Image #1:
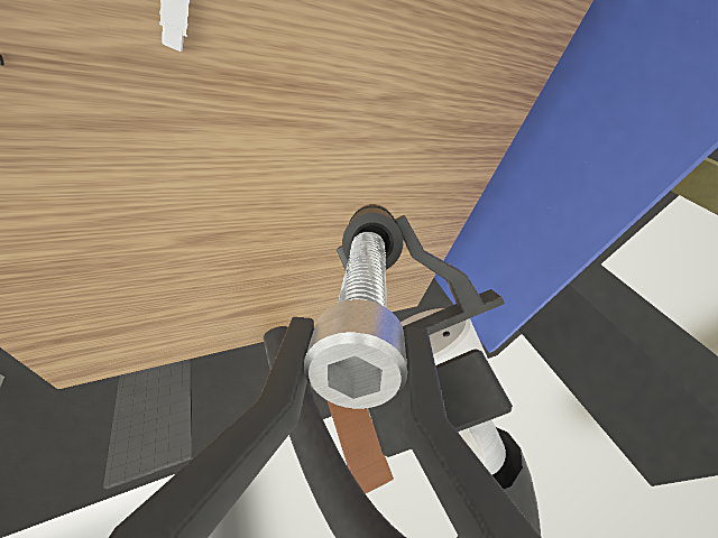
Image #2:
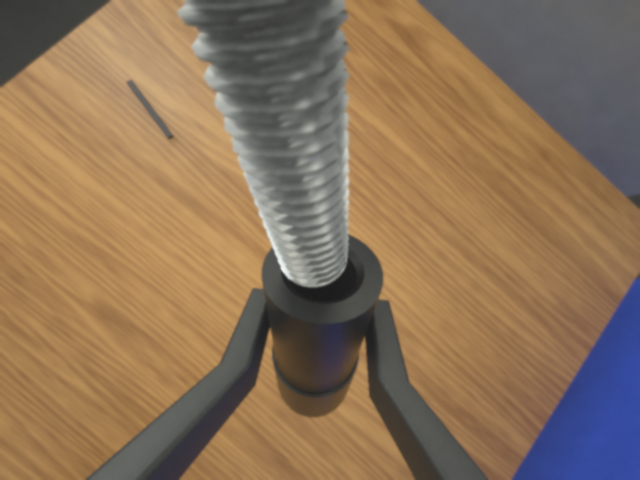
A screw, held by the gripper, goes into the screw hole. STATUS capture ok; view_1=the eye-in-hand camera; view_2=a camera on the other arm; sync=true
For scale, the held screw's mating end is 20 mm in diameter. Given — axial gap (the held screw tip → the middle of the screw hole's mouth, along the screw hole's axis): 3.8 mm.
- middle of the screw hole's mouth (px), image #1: (372, 243)
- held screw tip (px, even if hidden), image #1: (368, 246)
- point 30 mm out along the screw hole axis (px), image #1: (372, 254)
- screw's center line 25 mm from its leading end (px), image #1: (366, 266)
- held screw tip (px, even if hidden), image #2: (314, 258)
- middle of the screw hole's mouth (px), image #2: (322, 267)
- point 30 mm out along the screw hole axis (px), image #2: (330, 180)
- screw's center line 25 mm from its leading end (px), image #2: (302, 196)
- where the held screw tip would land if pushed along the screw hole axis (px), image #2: (314, 267)
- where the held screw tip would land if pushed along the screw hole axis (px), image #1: (368, 245)
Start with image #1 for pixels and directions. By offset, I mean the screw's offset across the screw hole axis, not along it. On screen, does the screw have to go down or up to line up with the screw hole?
Up
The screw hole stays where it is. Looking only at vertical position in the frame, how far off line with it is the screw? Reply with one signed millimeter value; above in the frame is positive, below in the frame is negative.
-1 mm
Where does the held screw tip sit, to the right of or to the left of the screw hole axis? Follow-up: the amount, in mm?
2 mm left
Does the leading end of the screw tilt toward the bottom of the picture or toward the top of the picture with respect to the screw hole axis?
up
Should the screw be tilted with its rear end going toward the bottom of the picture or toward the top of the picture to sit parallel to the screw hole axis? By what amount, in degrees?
13° up
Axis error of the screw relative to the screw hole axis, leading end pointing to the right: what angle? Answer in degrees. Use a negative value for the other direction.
1
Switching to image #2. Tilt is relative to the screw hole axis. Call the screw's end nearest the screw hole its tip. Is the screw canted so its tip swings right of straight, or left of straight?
Right
